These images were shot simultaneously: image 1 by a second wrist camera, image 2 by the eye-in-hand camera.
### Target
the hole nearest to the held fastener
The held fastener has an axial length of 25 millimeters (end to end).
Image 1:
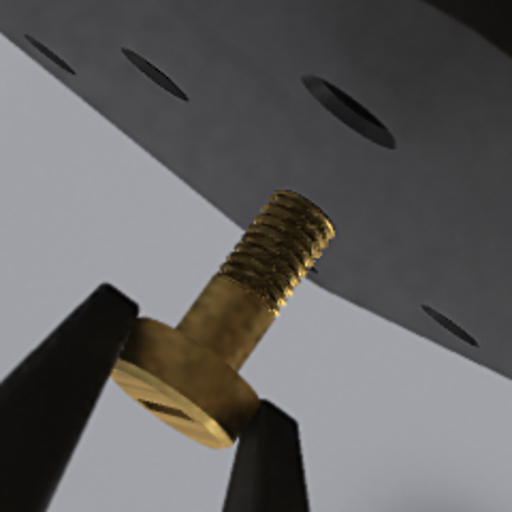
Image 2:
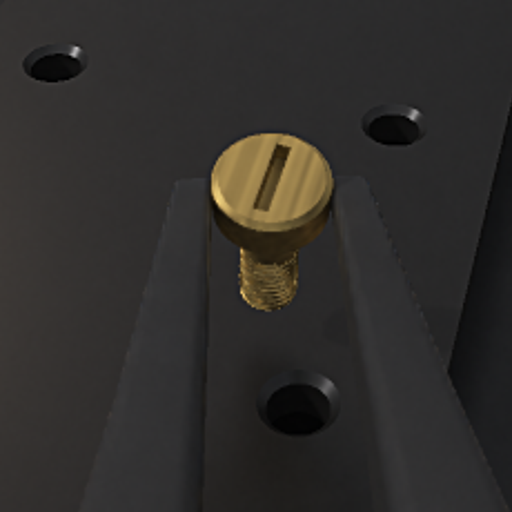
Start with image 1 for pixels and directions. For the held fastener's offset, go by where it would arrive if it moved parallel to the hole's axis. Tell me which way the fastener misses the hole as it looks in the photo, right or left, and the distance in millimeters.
Right, 2.5 millimeters
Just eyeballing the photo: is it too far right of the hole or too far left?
It's too far right.
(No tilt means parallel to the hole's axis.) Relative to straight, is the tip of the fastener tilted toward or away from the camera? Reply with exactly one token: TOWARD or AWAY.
AWAY
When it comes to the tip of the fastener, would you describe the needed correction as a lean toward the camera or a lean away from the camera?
Toward
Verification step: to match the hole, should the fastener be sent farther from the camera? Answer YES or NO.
NO
